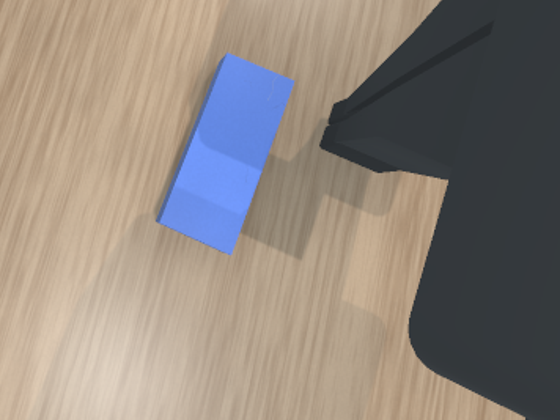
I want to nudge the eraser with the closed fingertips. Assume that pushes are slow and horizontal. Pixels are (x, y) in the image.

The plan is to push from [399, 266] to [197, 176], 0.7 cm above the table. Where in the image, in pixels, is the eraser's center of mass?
[224, 151]

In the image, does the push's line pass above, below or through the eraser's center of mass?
Below it

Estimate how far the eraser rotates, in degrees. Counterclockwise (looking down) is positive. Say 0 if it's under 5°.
-40
